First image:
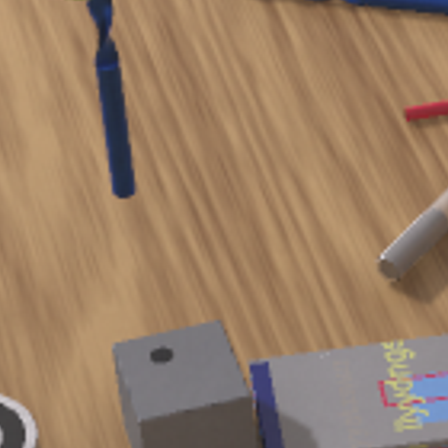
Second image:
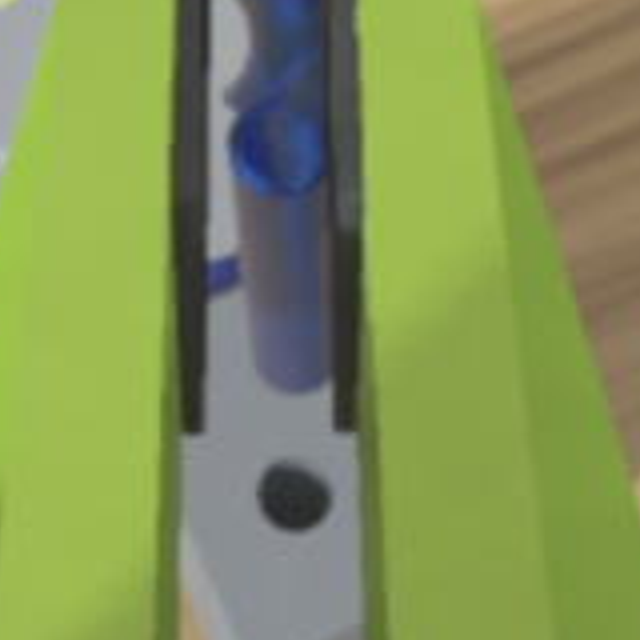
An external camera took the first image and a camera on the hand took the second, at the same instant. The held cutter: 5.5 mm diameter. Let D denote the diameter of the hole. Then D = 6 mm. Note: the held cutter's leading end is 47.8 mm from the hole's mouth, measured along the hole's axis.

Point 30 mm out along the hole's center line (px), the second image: (298, 379)
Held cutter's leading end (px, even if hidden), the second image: (296, 352)
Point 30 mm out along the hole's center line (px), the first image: (148, 256)
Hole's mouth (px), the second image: (295, 493)

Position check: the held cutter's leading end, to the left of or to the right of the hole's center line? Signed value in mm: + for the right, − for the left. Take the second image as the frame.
-0.2

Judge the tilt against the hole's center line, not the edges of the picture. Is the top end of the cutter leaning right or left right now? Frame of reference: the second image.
Left
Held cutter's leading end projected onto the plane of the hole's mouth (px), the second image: (292, 541)

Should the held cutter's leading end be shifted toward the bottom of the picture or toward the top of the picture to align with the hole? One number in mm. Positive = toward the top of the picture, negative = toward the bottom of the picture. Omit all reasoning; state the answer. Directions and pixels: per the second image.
3.6

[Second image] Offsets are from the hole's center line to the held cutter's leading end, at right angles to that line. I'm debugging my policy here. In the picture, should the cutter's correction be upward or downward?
Upward
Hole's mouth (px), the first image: (161, 355)
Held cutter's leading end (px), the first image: (124, 192)
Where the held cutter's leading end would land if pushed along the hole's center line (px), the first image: (147, 354)
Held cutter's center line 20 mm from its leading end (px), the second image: (289, 239)

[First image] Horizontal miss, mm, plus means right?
-3.4 mm

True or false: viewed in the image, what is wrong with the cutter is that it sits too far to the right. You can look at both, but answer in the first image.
False
